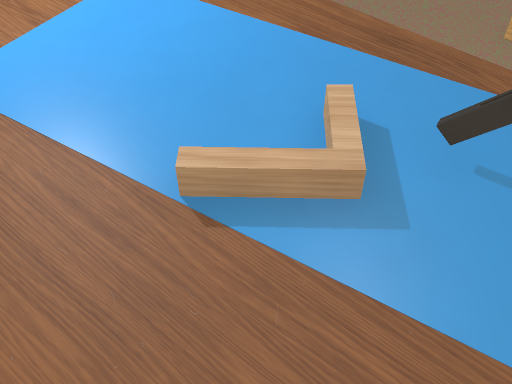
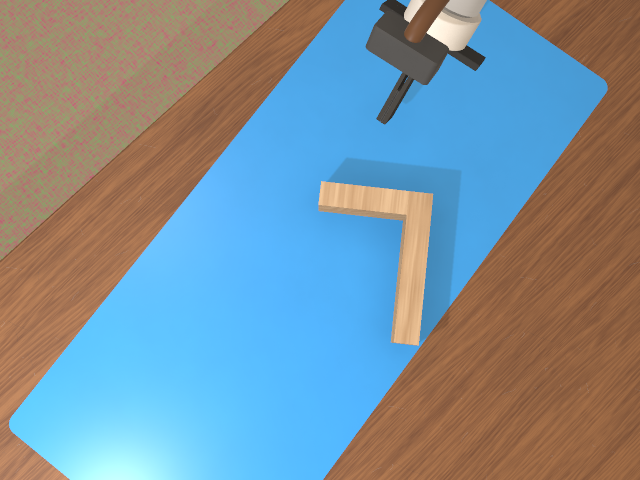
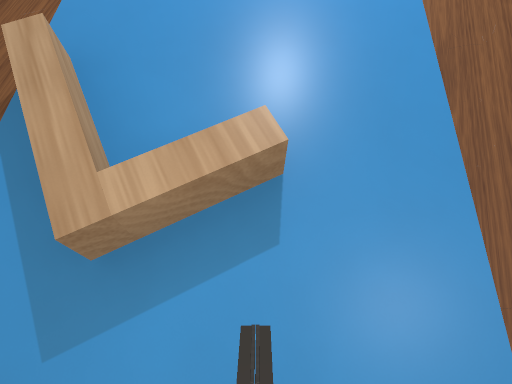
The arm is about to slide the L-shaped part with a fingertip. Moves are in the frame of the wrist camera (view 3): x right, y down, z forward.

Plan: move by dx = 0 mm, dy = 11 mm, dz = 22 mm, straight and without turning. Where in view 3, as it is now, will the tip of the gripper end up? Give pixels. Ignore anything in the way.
(255, 349)

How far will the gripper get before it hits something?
About 17 mm
